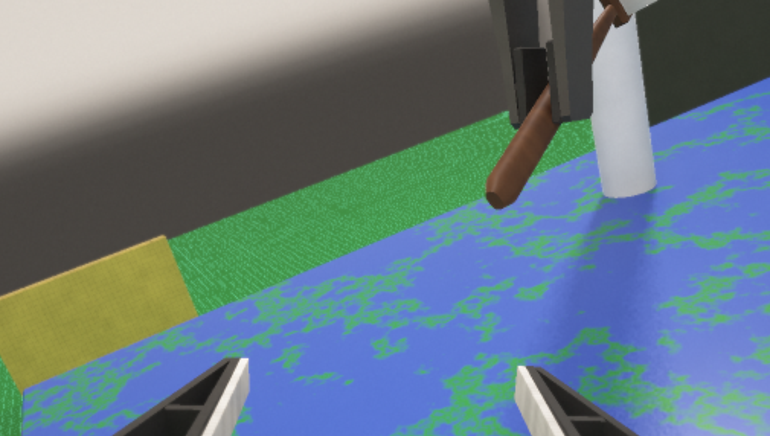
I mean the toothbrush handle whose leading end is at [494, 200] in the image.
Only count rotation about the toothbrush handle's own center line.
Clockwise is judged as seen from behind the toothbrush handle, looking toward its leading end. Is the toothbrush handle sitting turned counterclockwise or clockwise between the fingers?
clockwise

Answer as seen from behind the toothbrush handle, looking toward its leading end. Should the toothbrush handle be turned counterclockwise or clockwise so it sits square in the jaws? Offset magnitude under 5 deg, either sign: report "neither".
counterclockwise

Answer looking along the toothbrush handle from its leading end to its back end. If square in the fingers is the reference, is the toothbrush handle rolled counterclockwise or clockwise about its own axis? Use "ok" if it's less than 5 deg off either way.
counterclockwise
